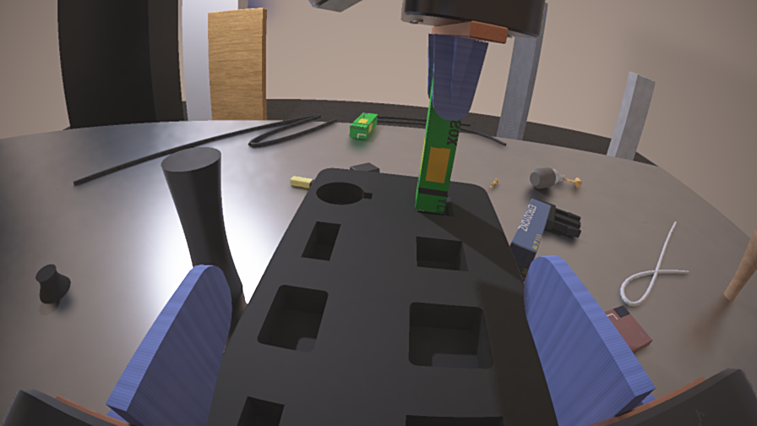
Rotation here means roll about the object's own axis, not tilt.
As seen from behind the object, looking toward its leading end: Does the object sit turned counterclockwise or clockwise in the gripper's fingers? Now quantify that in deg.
5° clockwise
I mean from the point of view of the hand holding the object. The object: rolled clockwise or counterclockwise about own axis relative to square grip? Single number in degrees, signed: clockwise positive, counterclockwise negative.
5
